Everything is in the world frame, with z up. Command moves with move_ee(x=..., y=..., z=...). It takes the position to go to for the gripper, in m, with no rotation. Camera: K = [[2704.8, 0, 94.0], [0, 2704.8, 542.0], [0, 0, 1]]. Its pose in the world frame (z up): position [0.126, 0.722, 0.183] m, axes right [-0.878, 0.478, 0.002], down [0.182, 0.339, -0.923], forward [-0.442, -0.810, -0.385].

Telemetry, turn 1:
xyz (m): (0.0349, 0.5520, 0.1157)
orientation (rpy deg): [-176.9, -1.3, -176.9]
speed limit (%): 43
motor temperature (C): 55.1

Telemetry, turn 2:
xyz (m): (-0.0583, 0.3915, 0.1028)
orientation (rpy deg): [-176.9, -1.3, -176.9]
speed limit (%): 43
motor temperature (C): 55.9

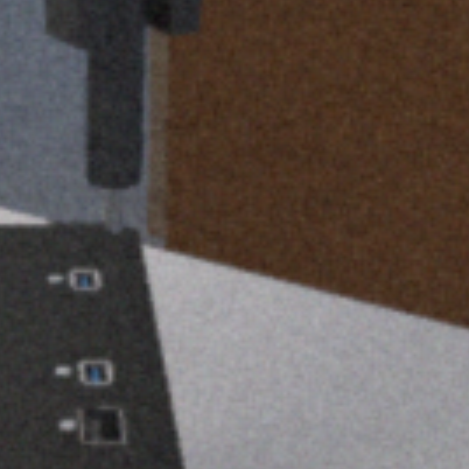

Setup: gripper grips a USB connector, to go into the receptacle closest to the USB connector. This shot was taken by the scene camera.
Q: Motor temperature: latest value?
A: 55.9 C
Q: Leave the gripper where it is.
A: move_ee(x=-0.0583, y=0.3915, z=0.1028)
